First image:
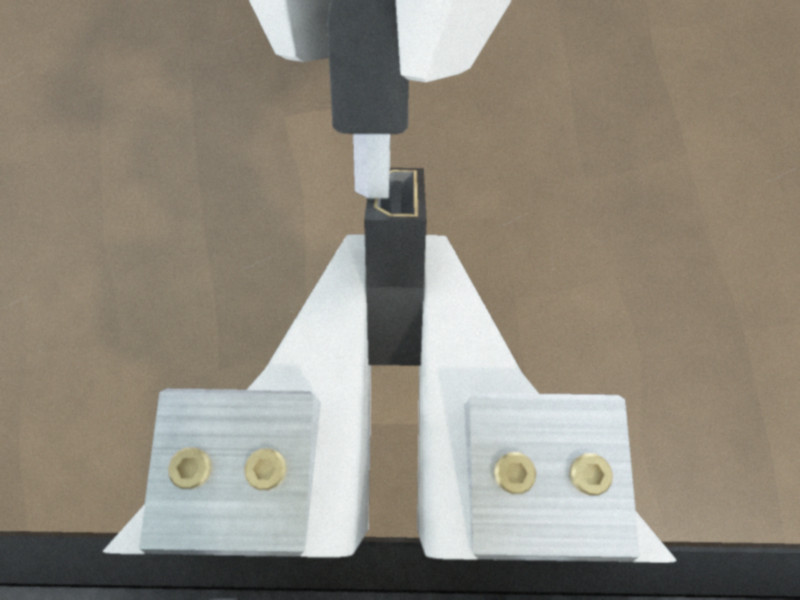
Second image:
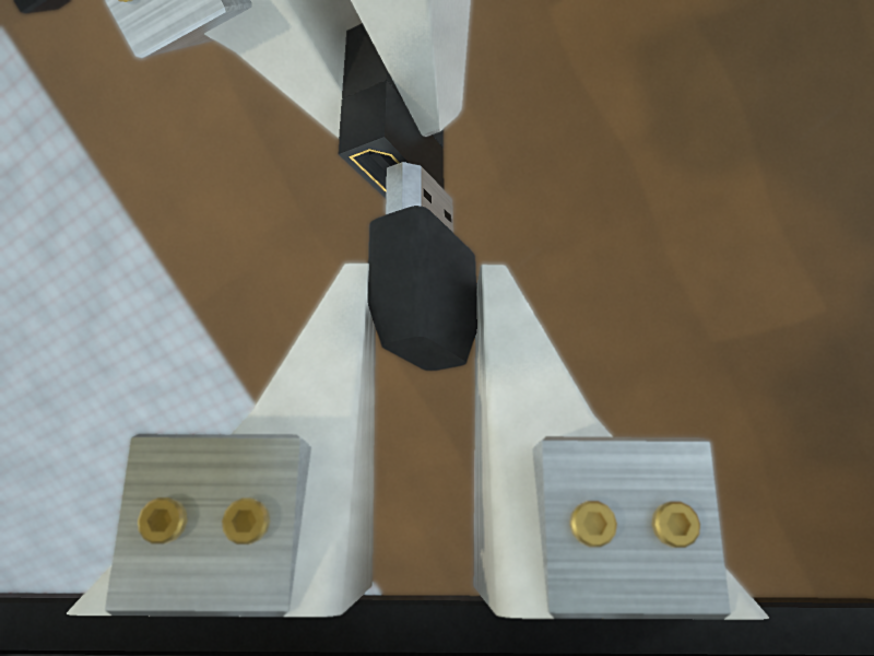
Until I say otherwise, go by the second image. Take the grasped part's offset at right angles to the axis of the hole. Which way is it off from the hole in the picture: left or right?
Right
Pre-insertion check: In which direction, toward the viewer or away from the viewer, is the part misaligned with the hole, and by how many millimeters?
Away from the viewer, 1 mm
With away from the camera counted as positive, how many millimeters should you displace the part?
-1 mm
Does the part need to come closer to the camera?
Yes.
